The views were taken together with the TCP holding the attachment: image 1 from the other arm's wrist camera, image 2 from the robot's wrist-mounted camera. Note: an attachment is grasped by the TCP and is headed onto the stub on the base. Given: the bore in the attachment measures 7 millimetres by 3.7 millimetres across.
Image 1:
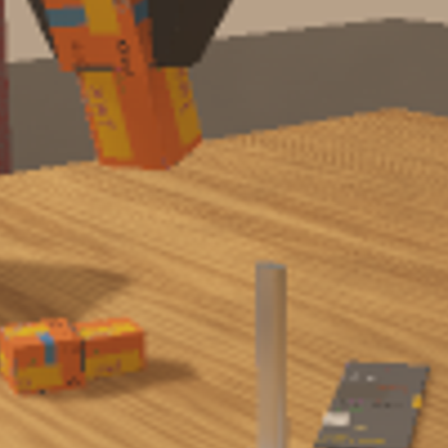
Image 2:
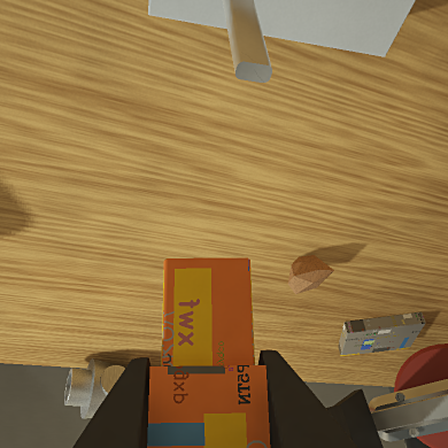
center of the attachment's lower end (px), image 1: (151, 154)
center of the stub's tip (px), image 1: (270, 265)
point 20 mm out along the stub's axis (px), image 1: (269, 166)
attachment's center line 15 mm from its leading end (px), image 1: (133, 78)
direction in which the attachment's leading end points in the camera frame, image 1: [0.19, 0.93, 0.32]
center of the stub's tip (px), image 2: (253, 72)
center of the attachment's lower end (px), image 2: (207, 268)
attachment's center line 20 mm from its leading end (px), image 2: (208, 374)
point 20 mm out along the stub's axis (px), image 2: (269, 144)
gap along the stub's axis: 25.9 mm
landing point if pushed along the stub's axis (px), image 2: (200, 176)
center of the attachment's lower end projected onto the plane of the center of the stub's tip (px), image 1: (156, 290)
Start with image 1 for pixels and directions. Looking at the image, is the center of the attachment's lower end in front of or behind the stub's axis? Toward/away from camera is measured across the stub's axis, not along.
in front
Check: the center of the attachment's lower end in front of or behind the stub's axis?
in front
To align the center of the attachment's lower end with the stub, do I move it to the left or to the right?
right
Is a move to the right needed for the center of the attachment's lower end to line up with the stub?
yes
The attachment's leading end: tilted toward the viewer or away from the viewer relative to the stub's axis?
away
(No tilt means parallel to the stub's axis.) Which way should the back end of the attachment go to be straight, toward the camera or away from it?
Away from the camera, by 11.0°.
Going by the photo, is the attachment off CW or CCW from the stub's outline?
It's off 11.6° CCW.
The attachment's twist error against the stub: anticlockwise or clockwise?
The twist error is anticlockwise.
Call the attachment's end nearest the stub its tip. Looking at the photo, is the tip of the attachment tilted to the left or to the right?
To the right.
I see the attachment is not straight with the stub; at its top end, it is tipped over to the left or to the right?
It is tipped to the left.
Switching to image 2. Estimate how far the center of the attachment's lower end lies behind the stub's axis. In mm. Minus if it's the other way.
22.6
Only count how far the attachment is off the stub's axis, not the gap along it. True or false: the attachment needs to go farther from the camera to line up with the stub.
False
